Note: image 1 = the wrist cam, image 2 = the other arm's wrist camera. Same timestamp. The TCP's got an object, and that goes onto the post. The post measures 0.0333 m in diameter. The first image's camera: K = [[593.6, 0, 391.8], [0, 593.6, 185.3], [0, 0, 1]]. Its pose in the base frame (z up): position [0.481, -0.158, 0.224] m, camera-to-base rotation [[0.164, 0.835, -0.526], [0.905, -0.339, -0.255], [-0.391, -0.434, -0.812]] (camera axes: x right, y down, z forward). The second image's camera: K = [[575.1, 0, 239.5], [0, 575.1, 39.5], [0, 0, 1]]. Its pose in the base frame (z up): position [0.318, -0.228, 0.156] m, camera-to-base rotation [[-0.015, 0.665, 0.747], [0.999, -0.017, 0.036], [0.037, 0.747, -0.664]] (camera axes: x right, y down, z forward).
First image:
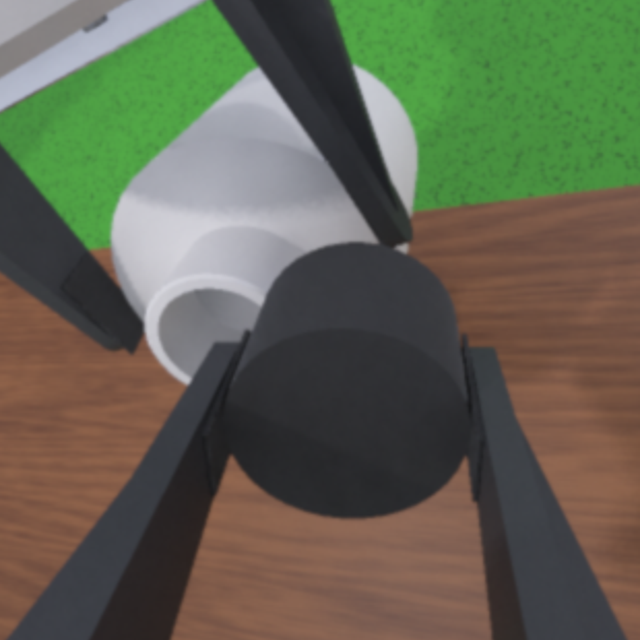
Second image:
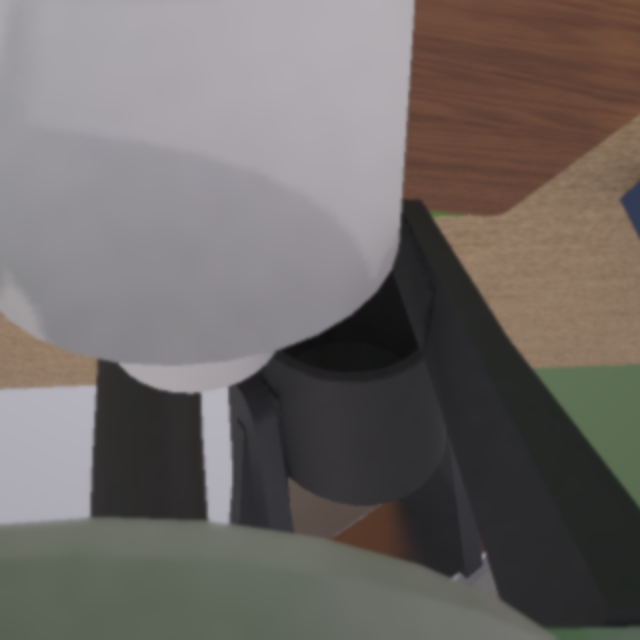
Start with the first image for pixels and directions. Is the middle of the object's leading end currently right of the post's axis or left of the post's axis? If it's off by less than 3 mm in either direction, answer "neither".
Right
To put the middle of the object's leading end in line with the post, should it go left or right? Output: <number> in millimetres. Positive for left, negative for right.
25.2
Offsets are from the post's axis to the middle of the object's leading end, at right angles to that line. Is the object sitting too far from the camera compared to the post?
No
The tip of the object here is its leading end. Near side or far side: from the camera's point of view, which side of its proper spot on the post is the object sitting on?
Near side
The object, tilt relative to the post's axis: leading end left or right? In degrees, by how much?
Left, 2 degrees
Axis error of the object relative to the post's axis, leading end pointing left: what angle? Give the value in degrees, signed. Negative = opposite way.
2
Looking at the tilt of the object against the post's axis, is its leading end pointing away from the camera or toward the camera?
Away
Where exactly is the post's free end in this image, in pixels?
(221, 341)
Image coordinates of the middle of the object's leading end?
(359, 327)
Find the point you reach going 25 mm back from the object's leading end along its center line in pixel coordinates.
(347, 423)
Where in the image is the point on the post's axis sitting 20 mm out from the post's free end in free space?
(183, 417)
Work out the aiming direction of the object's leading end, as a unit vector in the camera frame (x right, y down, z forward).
[0.02, -0.38, 0.92]
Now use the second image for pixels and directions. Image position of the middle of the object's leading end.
(343, 307)
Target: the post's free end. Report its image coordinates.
(197, 323)
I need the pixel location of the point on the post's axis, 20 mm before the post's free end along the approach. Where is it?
(199, 408)
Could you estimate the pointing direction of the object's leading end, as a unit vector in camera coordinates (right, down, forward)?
[-0.10, -0.97, -0.21]
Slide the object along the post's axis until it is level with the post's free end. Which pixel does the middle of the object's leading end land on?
(344, 299)
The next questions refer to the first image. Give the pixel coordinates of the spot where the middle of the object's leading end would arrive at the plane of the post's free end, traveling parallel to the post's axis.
(360, 321)
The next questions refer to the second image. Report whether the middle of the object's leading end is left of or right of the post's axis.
Right
